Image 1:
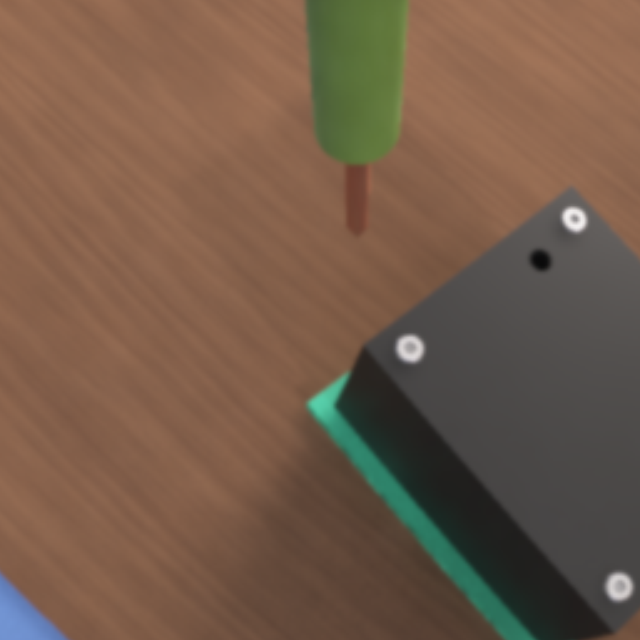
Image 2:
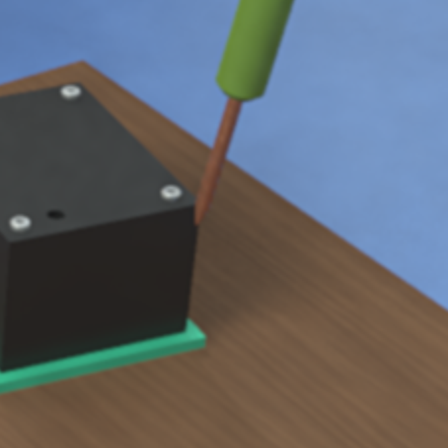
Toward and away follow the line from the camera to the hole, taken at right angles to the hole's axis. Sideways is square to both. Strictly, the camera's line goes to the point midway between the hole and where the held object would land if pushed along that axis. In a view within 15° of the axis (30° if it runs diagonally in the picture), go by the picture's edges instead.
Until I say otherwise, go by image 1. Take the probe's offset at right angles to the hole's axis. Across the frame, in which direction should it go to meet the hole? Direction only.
right

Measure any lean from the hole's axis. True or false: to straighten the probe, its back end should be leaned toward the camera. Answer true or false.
false

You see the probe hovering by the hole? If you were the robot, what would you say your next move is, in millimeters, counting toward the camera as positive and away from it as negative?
-16 mm

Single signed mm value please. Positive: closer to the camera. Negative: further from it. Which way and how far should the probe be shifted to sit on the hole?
-16

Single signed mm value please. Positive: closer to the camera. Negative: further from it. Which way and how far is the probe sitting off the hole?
16

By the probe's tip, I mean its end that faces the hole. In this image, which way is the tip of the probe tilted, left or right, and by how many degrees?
Right, 7.1 degrees
